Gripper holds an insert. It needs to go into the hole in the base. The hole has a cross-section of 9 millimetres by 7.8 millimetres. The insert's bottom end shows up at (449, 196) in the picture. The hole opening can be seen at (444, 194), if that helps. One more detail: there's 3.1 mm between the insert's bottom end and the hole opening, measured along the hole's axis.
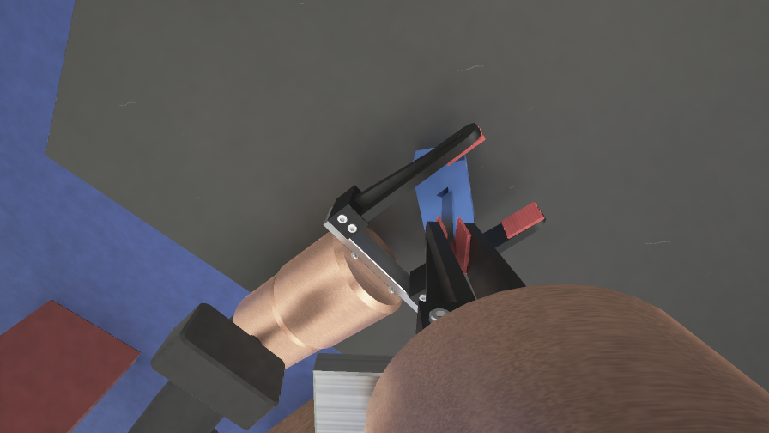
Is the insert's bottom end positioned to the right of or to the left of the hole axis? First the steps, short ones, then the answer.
Tip at (449, 196), hole at (444, 194)
Gap along the axis ≈ 3.1 mm
Pushed straight in, it lands at (449, 193)
Its miss has a component of 4.7 px right
Scale that way ≈ 1.71 px/mm
Offset = 4.7 / 1.71 = 2.7 mm
So: right

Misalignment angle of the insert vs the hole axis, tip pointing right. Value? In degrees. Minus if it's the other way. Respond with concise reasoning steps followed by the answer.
Tip at (449, 196)
30 mm back along its center line: (449, 222)
If it were straight, that would be at (448, 222)
The difference has a component of 1.7 px right
At about 1.98 px/mm, that's 1.7 / 1.98 = 0.9 mm
Its tail end leans asin(0.9 / 30) = 2° that way, so its tip points left
So: -2

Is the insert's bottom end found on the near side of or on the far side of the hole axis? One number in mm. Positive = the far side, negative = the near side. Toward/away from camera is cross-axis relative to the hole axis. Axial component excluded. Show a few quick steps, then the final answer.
Tip at (449, 196), hole at (444, 194)
Gap along the axis ≈ 3.1 mm
Pushed straight in, it lands at (449, 193)
Its miss has a component of 0.8 px to the near side
Scale that way ≈ 1.51 px/mm
Offset = 0.8 / 1.51 = 0.5 mm
So: -0.5

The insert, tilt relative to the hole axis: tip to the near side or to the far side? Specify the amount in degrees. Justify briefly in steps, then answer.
Tip at (449, 196)
30 mm back along its center line: (449, 222)
If it were straight, that would be at (448, 222)
The difference has a component of 0.4 px to the far side
At about 1.68 px/mm, that's 0.4 / 1.68 = 0.2 mm
Its tail end leans asin(0.2 / 30) = 0° that way
So: 0°

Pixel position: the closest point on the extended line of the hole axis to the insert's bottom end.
(444, 196)
